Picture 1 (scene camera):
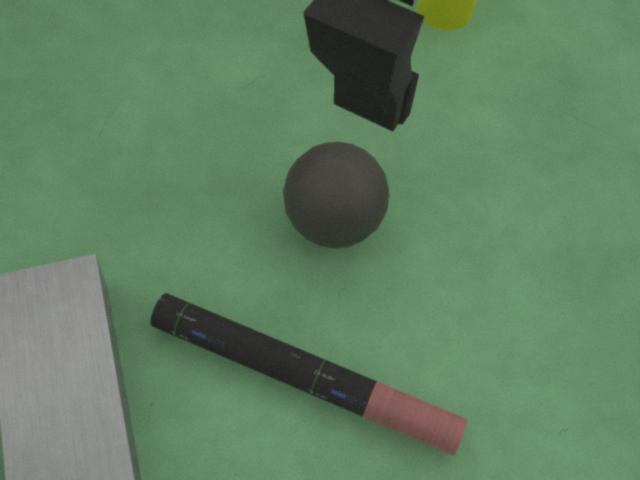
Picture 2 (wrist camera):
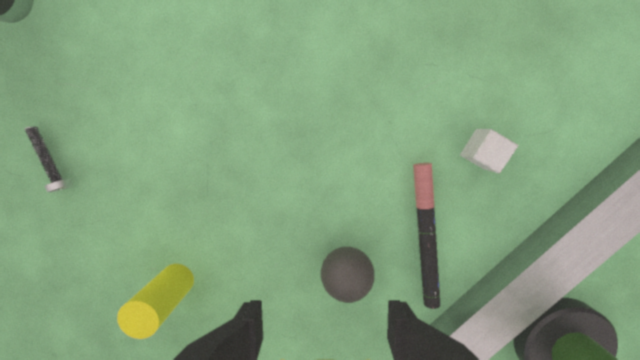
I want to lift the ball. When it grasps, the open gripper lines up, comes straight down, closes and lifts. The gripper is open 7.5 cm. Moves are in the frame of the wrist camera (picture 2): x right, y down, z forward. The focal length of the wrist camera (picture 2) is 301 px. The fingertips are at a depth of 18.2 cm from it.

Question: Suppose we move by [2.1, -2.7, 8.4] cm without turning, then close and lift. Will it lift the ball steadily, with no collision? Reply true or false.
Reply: false
